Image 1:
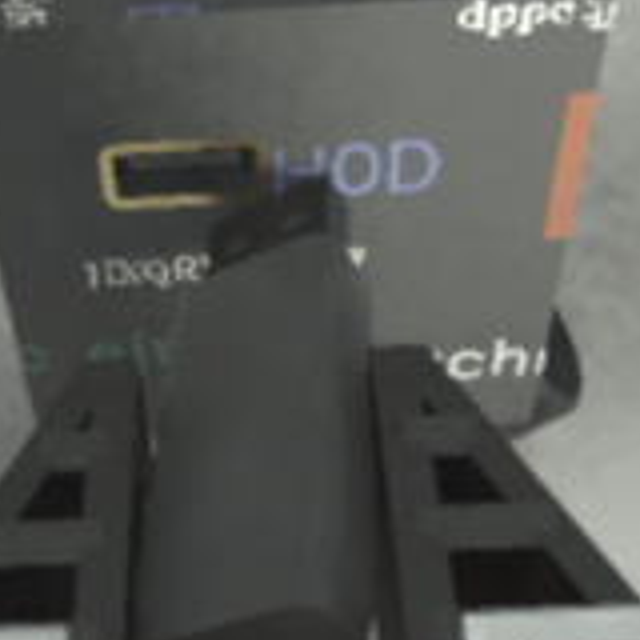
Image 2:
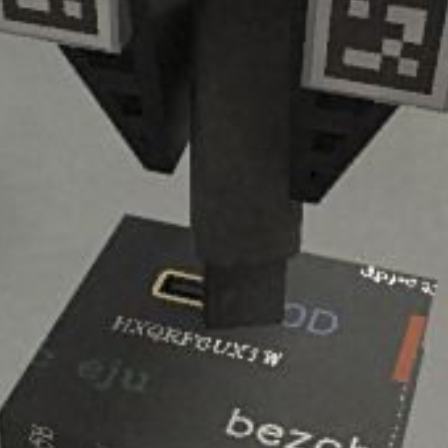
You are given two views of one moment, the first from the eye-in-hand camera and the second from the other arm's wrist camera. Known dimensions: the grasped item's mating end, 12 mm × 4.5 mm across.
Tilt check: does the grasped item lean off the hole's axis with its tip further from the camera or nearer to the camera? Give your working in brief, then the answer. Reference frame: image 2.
If it were straight, the grasped item would be seen about 51° from end-on
It's seen about 60° from end-on
Its tail end leans 60 - 51 = 9° further from the camera, so its tip points nearer to the camera
=> Nearer
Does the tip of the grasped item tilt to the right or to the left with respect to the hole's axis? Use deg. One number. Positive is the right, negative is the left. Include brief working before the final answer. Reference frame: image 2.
Tip at (242, 319)
30 mm back along its center line: (248, 131)
If it were straight, that would be at (257, 147)
The difference has a component of 9.7 px to the left
At about 7.37 px/mm, that's 9.7 / 7.37 = 1.3 mm
Its tail end leans asin(1.3 / 30) = 2° that way, so its tip points to the right
=> 2
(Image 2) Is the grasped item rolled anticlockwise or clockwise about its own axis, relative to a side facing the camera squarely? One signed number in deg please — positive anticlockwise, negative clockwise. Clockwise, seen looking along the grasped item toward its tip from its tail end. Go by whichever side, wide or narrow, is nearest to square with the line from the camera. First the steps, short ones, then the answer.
Across its tip, its midline runs from (203, 323) to (280, 316)
Square to the camera, that would run from (202, 318) to (281, 321)
So it's rolled about 12° anticlockwise
=> 12
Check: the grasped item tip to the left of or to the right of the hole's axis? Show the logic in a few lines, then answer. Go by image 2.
Tip at (242, 319), hole at (200, 291)
Gap along the axis ≈ 0.5 mm
Pushed straight in, it lands at (241, 322)
Its miss has a component of 43.2 px to the right
Scale that way ≈ 6.49 px/mm
Offset = 43.2 / 6.49 = 6.7 mm
=> Right
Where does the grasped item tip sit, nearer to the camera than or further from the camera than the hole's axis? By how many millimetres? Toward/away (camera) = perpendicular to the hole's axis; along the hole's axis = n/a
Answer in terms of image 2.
6.9 mm nearer
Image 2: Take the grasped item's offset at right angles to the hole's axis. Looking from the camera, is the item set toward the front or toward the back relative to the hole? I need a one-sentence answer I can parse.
It is set toward the front.
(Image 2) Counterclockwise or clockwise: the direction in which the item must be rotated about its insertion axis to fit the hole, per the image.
clockwise
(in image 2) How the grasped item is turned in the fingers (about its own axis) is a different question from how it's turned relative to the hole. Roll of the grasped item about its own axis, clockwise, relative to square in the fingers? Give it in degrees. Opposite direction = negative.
-27
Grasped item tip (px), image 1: (279, 215)
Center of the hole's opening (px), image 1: (185, 173)
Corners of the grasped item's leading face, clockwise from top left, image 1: (209, 222), (328, 169), (351, 208), (233, 258)
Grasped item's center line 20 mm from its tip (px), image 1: (269, 358)
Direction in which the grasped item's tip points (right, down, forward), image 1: [0.10, -0.68, 0.72]
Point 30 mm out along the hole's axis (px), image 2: (210, 121)
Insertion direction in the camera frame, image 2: [-0.01, 0.71, 0.70]
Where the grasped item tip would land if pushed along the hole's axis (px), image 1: (279, 211)
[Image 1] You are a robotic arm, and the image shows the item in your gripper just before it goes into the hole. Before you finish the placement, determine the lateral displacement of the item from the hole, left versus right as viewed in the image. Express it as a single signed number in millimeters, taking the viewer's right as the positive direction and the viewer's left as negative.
+8.2 mm
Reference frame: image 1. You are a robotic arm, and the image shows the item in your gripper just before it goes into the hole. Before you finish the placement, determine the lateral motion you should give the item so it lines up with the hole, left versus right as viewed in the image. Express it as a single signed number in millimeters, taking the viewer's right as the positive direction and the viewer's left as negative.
-8.2 mm
